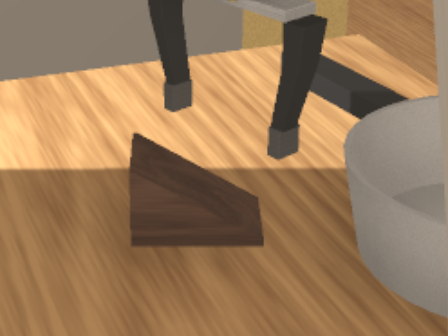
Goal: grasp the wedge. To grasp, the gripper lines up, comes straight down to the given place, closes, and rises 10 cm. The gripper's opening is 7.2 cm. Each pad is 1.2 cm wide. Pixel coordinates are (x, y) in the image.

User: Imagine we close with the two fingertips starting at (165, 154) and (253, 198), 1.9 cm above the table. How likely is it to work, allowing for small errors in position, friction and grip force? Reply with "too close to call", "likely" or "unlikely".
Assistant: unlikely
